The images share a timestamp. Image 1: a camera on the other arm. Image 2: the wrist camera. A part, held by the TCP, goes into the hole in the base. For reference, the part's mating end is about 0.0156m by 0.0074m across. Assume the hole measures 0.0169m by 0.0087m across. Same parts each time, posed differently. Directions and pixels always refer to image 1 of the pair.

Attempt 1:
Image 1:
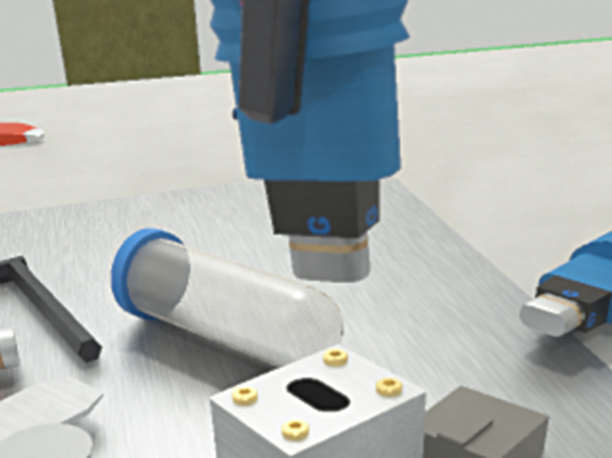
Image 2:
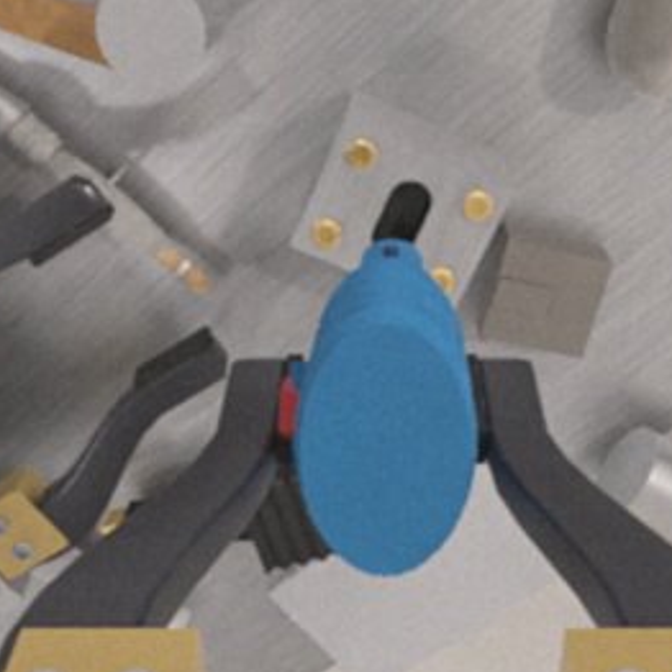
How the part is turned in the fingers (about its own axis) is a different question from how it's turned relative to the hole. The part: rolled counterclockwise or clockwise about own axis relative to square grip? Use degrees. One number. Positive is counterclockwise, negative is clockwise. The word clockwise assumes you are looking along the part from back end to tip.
0
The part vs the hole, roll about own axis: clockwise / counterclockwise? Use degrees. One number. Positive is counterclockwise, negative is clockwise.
24
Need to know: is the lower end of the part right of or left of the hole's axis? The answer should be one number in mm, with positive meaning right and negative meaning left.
3

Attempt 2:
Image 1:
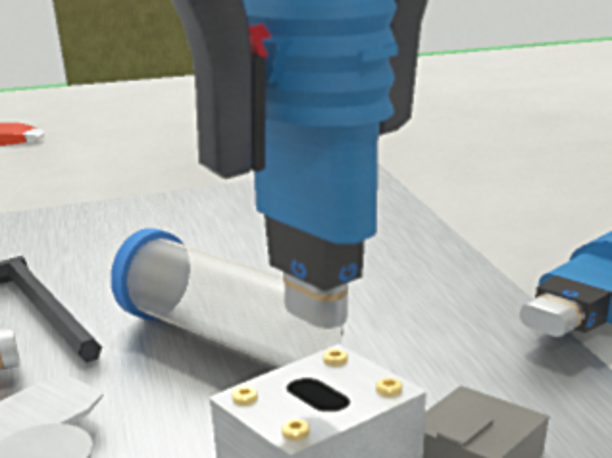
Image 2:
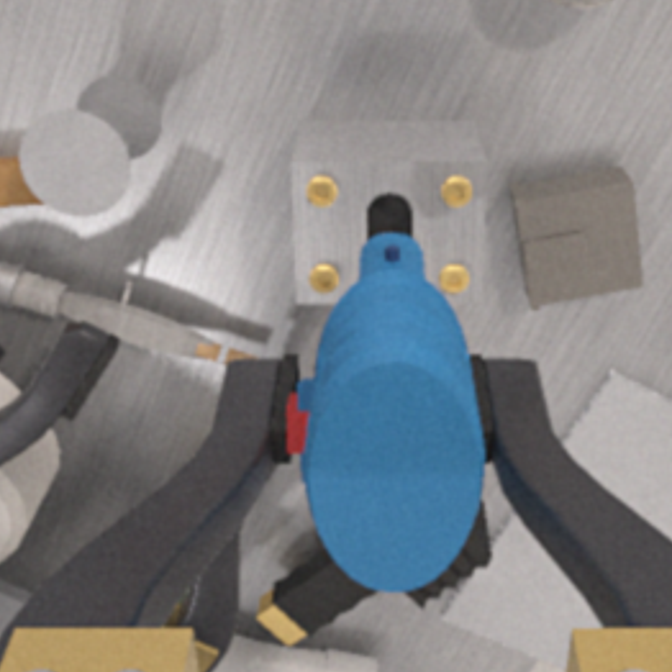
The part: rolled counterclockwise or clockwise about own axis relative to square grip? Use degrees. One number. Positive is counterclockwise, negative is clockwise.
0
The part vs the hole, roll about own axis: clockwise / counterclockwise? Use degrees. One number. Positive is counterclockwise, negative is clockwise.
0
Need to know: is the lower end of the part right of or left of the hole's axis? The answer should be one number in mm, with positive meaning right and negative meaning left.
0

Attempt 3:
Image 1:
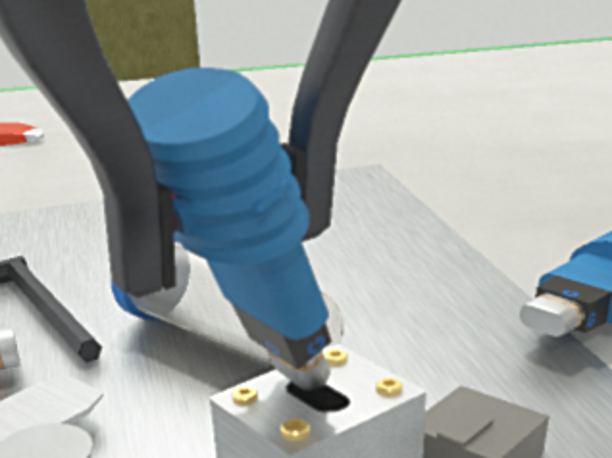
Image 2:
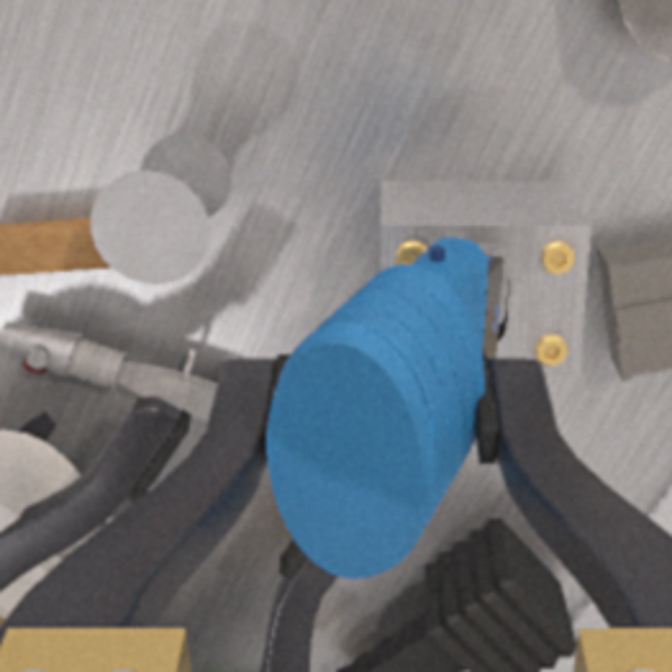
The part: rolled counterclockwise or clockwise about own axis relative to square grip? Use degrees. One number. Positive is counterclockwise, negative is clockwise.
-1
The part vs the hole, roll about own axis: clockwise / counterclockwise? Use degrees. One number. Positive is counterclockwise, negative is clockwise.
-1
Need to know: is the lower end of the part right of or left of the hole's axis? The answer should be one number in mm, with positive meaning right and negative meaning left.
-3
